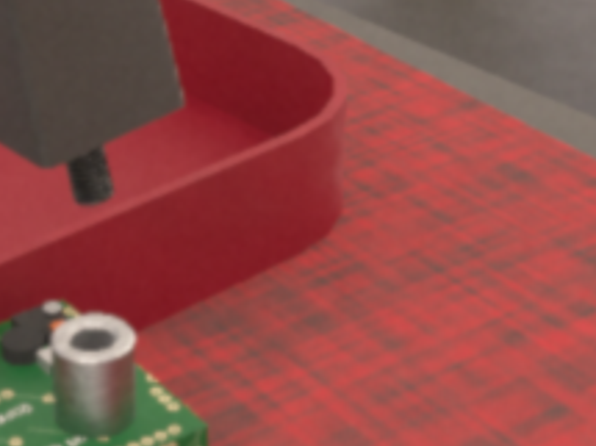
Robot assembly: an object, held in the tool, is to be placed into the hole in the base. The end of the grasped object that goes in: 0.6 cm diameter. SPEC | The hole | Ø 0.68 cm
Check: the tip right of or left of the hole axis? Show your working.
Tip at (94, 196), hole at (92, 336)
Gap along the axis ≈ 26.7 mm
Pushed straight in, it lands at (99, 357)
Its miss has a component of 6.4 px right
Scale that way ≈ 6.85 px/mm
Offset = 6.4 / 6.85 = 0.9 mm
=> Right
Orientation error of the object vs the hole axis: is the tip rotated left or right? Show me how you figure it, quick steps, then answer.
Tip at (94, 196)
20 mm back along its center line: (64, 67)
If it were straight, that would be at (89, 65)
The difference has a component of 25.1 px left
At about 7.5 px/mm, that's 25.1 / 7.5 = 3.3 mm
Its tail end leans asin(3.3 / 20) = 9° that way, so its tip points right
=> Right
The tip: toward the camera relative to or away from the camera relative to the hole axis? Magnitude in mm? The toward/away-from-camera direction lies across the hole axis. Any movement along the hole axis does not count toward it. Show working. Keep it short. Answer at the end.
Tip at (94, 196), hole at (92, 336)
Gap along the axis ≈ 26.7 mm
Pushed straight in, it lands at (99, 357)
Its miss has a component of 21.9 px toward the camera
Scale that way ≈ 3.89 px/mm
Offset = 21.9 / 3.89 = 5.6 mm
=> 5.6 mm toward
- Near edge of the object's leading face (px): (94, 206)
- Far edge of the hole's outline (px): (92, 323)
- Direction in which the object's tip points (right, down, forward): [0.17, 0.90, 0.40]
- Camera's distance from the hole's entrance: 25.4 cm
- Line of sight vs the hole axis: 56°
